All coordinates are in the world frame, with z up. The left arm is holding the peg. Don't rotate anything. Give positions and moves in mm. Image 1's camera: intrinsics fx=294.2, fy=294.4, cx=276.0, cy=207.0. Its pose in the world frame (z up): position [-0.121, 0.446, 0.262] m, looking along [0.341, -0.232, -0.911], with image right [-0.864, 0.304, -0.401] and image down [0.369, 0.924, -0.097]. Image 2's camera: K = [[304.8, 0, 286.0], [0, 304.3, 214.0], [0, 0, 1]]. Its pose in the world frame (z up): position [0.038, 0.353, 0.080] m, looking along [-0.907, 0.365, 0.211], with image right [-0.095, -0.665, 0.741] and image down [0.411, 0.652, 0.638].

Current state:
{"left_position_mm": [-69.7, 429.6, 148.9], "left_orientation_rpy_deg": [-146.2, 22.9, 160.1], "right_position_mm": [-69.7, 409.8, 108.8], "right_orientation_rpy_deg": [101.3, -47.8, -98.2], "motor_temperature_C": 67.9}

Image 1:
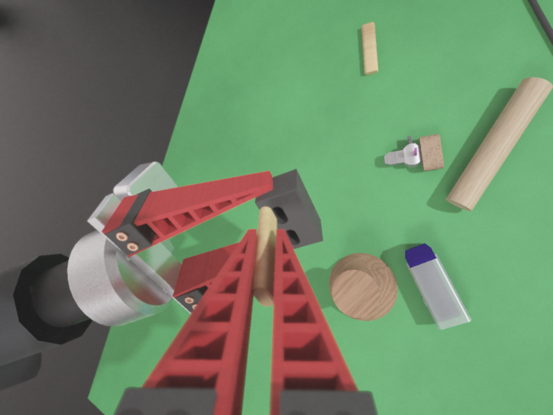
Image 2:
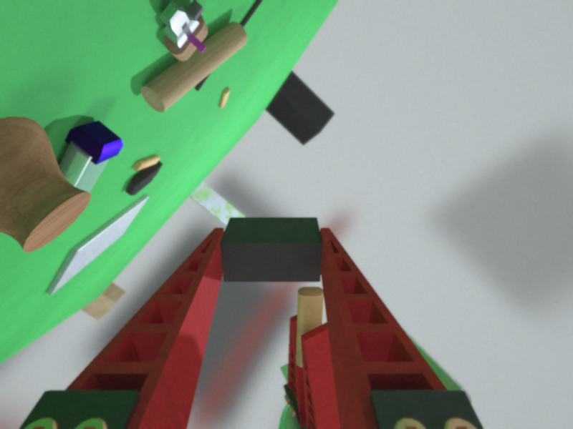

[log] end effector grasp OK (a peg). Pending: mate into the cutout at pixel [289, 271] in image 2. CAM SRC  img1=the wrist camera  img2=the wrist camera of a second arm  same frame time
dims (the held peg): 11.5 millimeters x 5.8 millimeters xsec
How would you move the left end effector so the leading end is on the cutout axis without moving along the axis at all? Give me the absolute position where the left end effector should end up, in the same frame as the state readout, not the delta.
[-70.3, 435.8, 142.0]

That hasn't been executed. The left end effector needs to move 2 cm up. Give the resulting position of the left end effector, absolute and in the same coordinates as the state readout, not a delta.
[-69.7, 429.6, 168.9]
